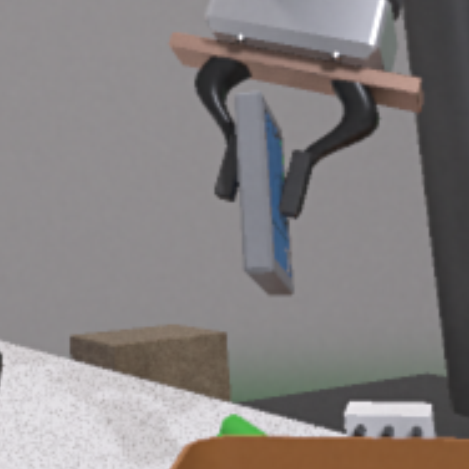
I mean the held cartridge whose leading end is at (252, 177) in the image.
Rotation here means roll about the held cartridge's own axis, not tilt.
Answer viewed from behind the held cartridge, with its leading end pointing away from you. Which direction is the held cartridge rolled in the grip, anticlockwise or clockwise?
Clockwise

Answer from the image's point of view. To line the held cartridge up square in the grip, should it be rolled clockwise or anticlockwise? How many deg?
18 degrees clockwise

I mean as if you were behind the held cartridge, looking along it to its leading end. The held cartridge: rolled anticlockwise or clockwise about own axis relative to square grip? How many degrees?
18 degrees clockwise

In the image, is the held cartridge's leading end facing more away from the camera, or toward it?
Toward
